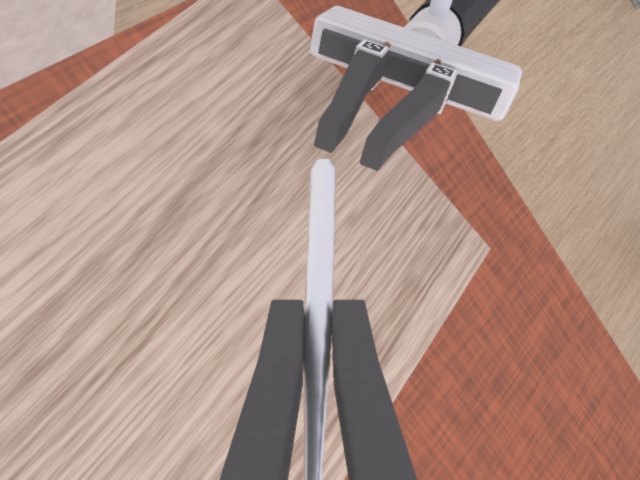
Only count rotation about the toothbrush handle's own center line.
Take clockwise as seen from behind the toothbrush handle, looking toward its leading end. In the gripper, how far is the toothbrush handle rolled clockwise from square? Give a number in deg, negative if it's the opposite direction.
-13.1

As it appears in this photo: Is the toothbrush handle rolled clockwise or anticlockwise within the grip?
anticlockwise

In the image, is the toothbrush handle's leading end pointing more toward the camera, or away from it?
away
